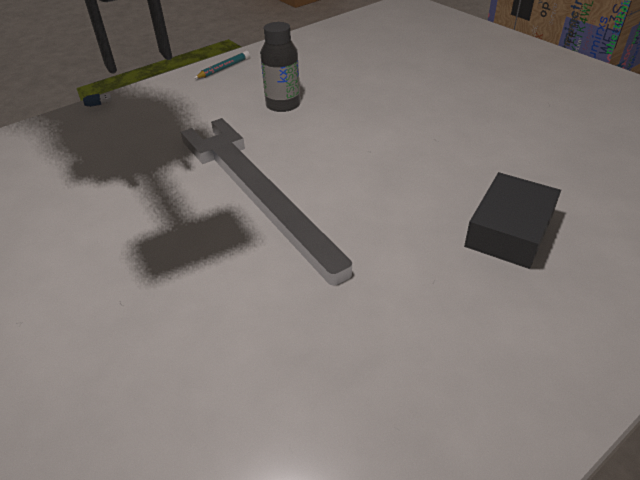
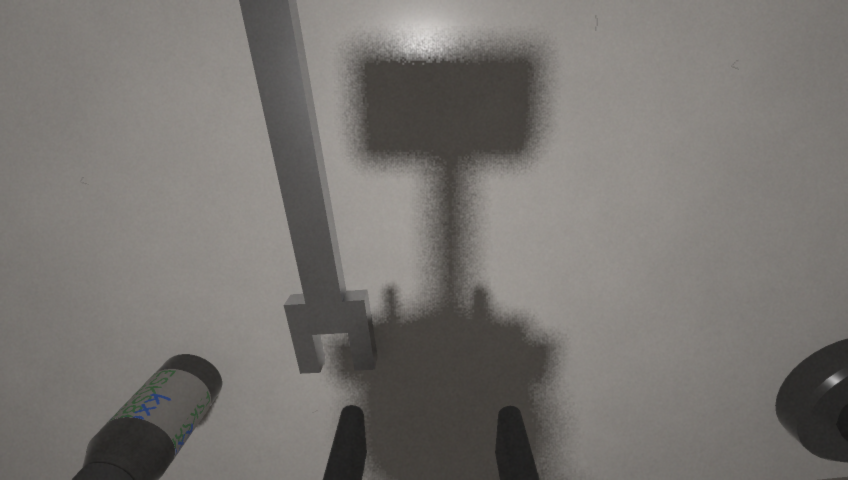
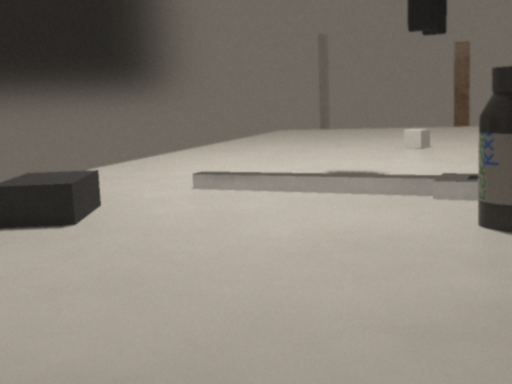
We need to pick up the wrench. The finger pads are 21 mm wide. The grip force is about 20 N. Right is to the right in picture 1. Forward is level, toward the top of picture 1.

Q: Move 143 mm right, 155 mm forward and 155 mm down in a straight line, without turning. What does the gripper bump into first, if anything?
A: The table
